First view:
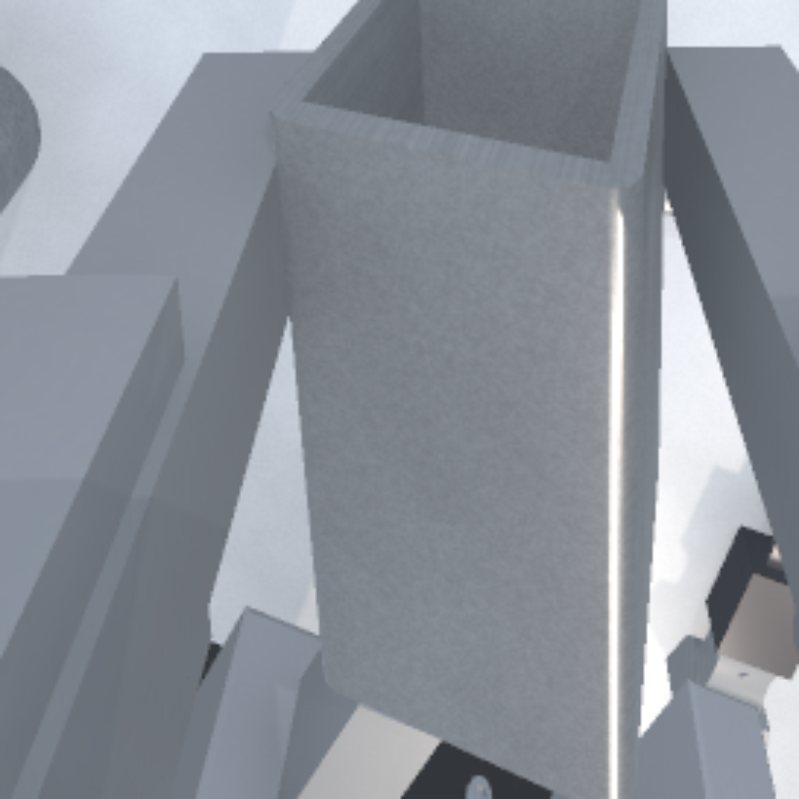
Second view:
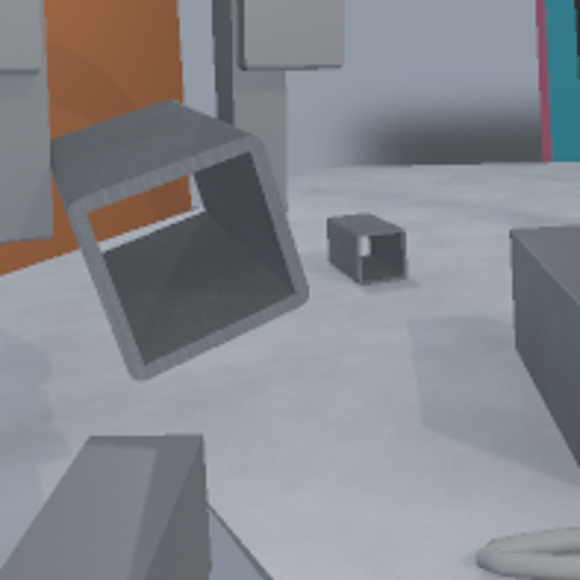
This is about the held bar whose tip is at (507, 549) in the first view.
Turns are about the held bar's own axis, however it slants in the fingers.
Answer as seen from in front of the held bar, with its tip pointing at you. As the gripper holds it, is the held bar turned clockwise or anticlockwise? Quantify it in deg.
Anticlockwise, 17°
